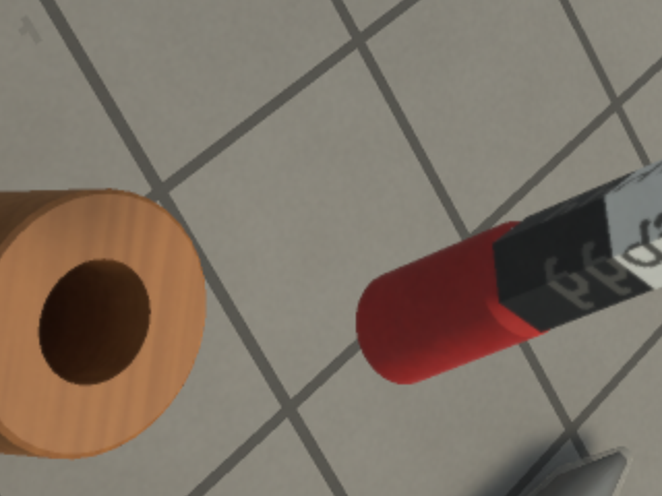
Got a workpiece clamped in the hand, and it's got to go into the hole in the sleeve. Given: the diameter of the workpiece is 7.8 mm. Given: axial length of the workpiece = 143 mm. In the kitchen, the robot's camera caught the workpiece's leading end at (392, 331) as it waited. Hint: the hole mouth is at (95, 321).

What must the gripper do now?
Swing the workpiece's back end 16° toward the bottom of the picture, pivoting on its leading end. Move the workpiece 8.2 mm nearer to the camera. Then push it straight in.
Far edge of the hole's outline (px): (149, 323)
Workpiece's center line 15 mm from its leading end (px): (541, 271)
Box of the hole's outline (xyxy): [38, 259, 150, 384]
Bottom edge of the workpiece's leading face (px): (394, 373)
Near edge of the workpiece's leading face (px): (358, 330)
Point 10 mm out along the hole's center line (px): (182, 324)
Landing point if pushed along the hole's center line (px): (192, 325)
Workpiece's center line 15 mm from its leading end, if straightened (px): (546, 336)
